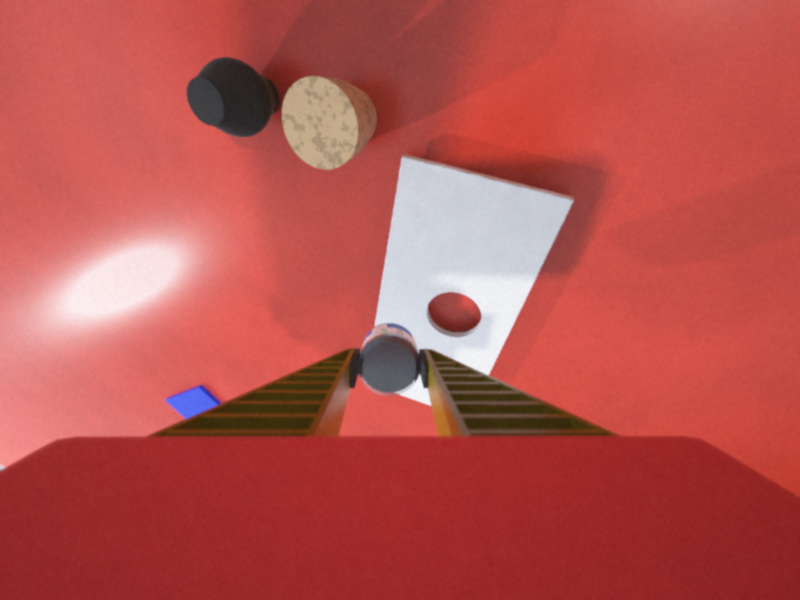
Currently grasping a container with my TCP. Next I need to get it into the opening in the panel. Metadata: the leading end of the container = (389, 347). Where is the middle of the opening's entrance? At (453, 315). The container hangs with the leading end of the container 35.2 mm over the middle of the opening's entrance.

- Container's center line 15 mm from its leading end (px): (389, 358)
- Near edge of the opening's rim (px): (462, 294)
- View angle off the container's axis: 16°
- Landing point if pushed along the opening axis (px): (409, 305)
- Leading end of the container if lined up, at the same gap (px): (441, 360)

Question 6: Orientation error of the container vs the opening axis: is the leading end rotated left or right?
Left

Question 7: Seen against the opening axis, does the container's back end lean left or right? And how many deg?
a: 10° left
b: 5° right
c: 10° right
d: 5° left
c

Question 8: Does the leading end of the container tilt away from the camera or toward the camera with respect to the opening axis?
Away

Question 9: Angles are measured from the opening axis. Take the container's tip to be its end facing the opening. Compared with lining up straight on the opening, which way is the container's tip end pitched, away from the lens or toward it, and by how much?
Away from the lens, 30°
